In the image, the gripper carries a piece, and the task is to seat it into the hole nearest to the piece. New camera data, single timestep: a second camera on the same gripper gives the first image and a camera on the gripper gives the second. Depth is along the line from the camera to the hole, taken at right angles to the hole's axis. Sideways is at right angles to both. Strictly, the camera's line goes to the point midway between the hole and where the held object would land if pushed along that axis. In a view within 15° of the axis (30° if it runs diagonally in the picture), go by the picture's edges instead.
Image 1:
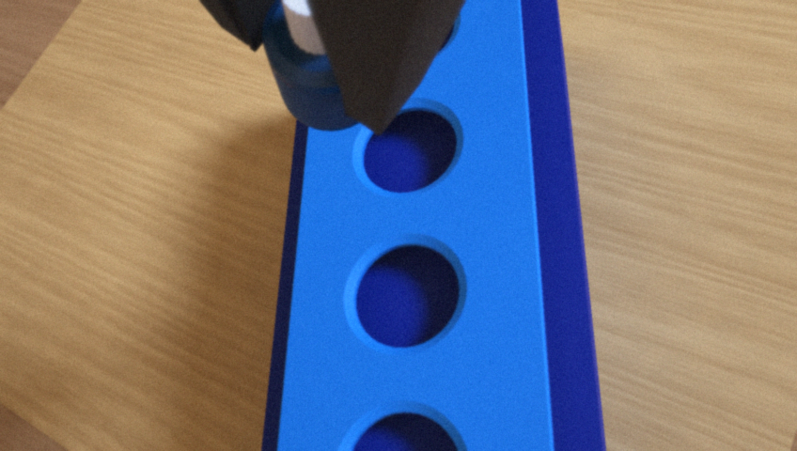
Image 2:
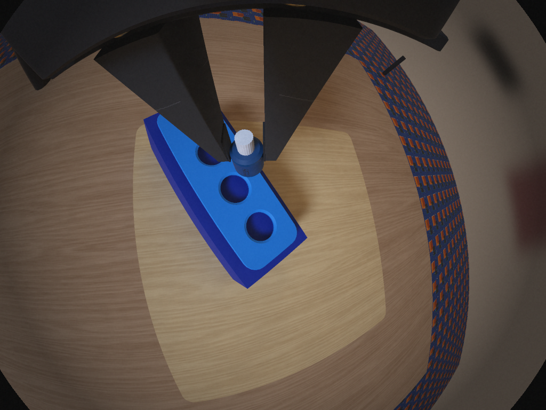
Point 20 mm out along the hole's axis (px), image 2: x=241, y=179
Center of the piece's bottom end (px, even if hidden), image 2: x=249, y=164
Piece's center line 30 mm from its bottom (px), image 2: x=244, y=142
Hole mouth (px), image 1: x=406, y=146
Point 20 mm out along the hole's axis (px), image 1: x=381, y=98
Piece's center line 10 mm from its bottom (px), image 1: x=327, y=65
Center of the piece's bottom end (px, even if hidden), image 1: x=332, y=88
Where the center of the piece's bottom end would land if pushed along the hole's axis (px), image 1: x=381, y=165
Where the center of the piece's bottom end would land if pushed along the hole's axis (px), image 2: x=238, y=179
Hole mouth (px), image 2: x=235, y=188

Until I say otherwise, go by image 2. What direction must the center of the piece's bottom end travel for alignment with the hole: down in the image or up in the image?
Down
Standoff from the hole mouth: 32 mm

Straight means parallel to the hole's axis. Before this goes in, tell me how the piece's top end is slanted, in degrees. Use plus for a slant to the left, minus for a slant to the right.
+22°

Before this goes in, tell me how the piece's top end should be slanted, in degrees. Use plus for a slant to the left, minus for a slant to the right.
-22°
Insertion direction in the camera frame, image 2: [-0.38, 0.23, 0.89]

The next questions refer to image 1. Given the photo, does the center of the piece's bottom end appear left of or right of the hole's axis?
Left

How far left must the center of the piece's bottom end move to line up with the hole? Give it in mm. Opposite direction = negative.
-8

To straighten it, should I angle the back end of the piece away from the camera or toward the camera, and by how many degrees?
Away from the camera, 19 degrees

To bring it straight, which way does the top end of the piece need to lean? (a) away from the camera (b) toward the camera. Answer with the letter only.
a
